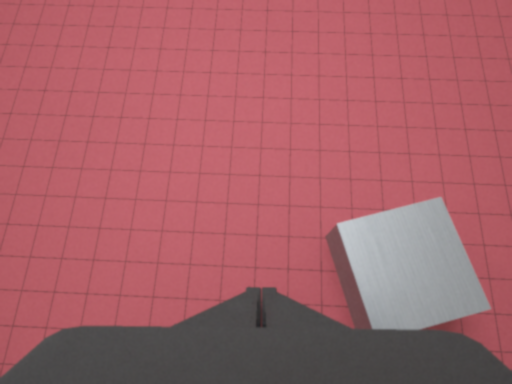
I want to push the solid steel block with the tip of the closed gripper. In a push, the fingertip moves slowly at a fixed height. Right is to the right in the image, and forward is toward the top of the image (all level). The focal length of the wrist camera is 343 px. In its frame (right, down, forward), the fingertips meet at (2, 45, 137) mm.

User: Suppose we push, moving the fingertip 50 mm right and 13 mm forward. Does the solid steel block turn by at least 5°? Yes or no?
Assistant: No

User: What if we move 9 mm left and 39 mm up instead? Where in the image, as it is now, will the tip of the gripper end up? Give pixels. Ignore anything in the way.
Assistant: (228, 305)

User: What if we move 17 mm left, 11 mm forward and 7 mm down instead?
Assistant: (221, 278)

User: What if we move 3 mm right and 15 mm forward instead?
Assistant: (267, 266)
